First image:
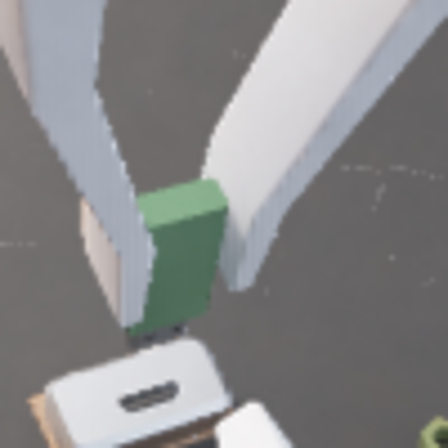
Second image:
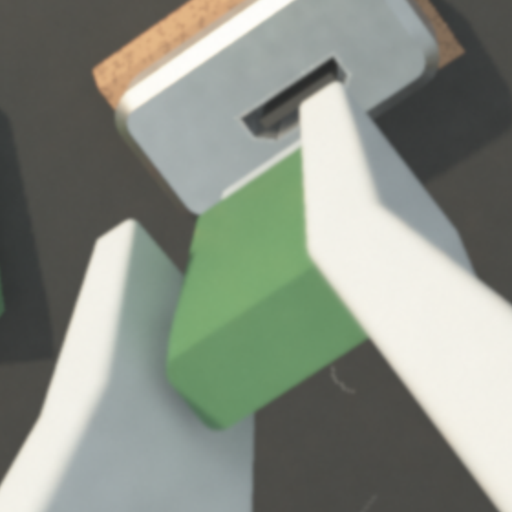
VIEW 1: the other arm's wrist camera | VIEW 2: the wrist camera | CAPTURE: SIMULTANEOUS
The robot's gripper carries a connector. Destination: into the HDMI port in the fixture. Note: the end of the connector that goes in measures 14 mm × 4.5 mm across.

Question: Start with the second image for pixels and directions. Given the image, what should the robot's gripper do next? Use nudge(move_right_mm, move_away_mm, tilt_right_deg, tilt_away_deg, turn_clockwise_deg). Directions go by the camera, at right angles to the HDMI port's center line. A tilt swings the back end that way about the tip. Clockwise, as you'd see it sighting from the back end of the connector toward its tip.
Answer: nudge(-0.2, 0.0, -2, 2, 0)
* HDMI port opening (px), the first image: (150, 397)
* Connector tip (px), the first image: (156, 336)
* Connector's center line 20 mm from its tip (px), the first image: (166, 279)
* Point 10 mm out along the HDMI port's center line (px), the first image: (152, 374)
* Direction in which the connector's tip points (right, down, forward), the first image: [-0.08, 0.53, 0.85]
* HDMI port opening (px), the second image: (297, 102)
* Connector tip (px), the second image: (286, 172)
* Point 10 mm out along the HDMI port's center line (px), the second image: (293, 127)
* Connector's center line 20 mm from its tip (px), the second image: (281, 238)
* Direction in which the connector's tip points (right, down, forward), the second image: [0.03, -0.23, 0.97]
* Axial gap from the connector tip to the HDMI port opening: 0.0252 m
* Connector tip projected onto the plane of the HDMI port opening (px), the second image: (299, 103)
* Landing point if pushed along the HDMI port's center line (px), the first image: (150, 398)
